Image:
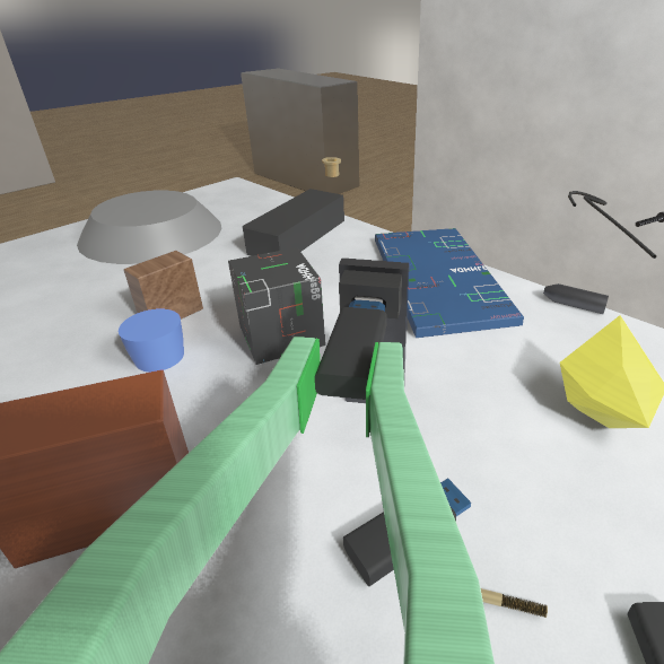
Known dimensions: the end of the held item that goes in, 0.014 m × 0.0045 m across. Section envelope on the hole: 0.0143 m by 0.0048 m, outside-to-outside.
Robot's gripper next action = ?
It's lined up and straight, so guide it straight in.
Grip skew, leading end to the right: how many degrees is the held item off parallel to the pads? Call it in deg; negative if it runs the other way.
3
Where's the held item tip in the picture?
(367, 304)
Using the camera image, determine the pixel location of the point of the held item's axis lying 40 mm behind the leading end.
(347, 370)
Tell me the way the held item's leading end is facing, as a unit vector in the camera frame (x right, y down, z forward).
[0.10, -0.53, 0.84]
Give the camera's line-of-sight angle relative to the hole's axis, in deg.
34°
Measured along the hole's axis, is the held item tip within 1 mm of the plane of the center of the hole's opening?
no
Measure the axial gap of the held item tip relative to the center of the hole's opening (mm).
2.6 mm
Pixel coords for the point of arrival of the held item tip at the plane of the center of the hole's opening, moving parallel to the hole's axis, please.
(368, 301)
